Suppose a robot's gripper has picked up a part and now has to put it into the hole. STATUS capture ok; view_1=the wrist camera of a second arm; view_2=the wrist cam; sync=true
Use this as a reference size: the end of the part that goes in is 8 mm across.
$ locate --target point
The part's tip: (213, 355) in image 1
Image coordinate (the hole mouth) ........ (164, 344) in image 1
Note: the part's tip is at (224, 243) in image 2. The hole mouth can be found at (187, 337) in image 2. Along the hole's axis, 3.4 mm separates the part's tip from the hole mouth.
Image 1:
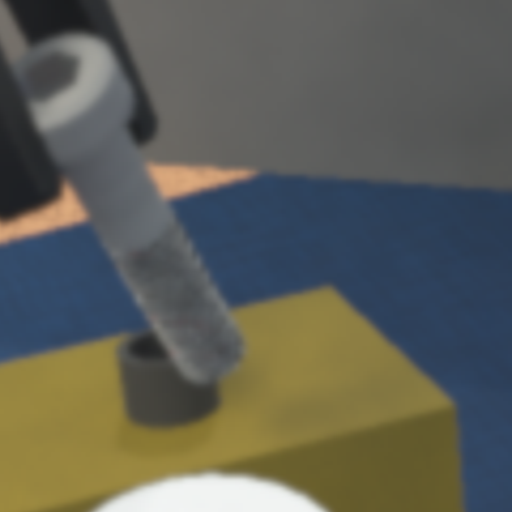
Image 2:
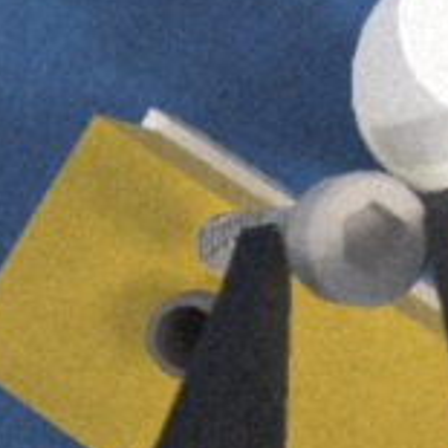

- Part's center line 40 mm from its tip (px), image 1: (62, 100)
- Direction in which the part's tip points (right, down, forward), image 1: [0.35, 0.59, 0.73]
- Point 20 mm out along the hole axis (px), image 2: (151, 361)
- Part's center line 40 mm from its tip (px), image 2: (359, 239)
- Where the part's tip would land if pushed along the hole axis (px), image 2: (228, 242)
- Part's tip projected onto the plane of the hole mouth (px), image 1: (217, 383)
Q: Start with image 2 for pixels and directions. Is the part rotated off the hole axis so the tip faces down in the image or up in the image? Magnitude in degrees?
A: Down, 3°
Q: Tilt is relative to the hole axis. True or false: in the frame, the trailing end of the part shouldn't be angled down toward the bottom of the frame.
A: False
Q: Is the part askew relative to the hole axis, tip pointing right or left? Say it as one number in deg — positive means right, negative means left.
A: -28
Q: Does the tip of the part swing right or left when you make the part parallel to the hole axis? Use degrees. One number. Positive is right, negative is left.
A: 28
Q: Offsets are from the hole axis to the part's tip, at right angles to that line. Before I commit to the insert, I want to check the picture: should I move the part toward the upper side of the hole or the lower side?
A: Move it toward the lower side in the picture.
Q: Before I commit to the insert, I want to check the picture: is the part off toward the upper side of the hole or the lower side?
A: It's off toward the upper side in the picture.
